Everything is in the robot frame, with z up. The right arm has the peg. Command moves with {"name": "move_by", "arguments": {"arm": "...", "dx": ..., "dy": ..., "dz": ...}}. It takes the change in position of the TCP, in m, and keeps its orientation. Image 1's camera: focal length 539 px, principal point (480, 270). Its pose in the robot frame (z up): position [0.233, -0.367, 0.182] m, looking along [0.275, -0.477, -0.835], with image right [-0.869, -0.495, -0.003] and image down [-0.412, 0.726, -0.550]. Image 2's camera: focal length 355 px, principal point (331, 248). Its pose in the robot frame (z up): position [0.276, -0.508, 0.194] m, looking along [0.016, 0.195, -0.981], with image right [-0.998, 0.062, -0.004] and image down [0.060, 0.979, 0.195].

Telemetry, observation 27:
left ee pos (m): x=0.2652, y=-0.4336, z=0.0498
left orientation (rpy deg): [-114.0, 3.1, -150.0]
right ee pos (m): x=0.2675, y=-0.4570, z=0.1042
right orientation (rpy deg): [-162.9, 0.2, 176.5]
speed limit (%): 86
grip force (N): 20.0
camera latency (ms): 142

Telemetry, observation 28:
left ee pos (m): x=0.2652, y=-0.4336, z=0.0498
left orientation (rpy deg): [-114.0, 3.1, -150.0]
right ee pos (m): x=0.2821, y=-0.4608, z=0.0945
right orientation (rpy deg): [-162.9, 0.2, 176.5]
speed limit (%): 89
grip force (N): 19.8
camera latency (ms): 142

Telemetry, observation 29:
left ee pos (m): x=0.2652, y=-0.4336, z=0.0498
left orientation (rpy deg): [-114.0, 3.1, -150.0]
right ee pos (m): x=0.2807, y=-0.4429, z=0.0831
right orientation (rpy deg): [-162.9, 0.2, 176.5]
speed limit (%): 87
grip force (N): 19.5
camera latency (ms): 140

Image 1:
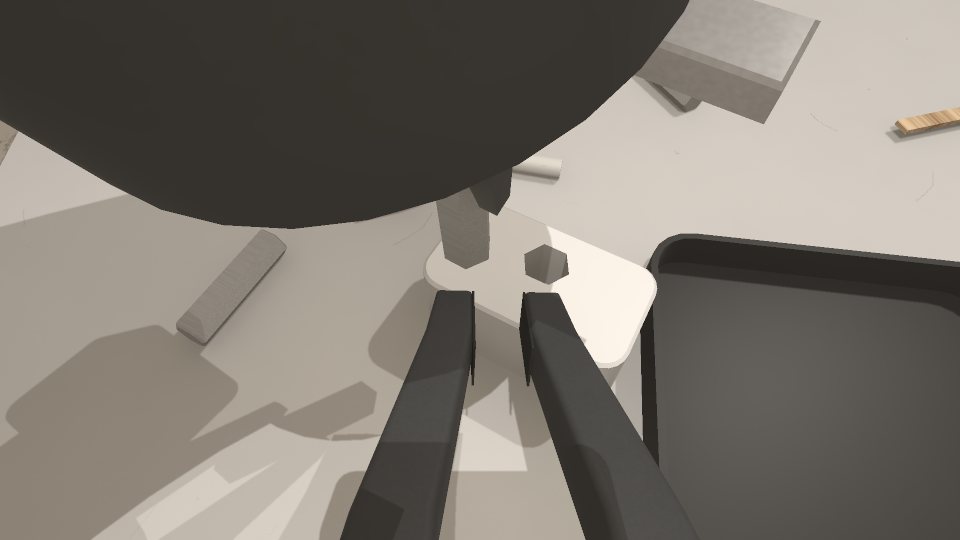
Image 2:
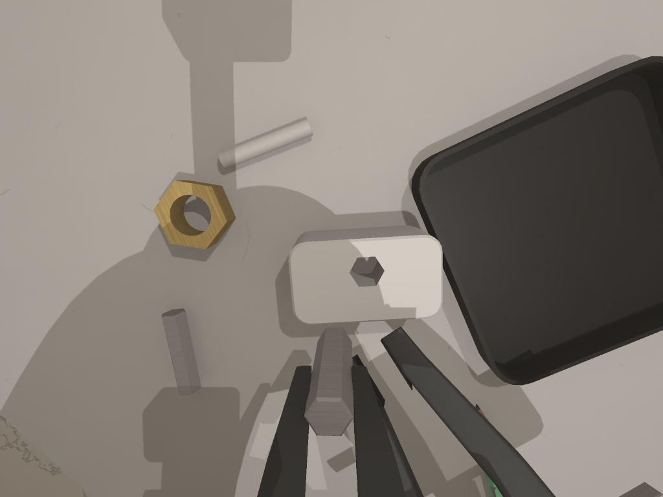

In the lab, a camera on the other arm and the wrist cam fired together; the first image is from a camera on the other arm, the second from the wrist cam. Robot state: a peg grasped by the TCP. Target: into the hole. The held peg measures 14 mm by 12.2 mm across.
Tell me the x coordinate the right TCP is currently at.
0.2807
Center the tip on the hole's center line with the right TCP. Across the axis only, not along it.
{"name": "move_by", "arguments": {"arm": "right", "dx": -0.0164, "dy": -0.0221, "dz": 0.0000}}
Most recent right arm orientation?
[-162.9, 0.2, 176.5]
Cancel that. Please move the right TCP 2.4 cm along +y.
{"name": "move_by", "arguments": {"arm": "right", "dx": 0.0000, "dy": 0.0240, "dz": 0.0000}}
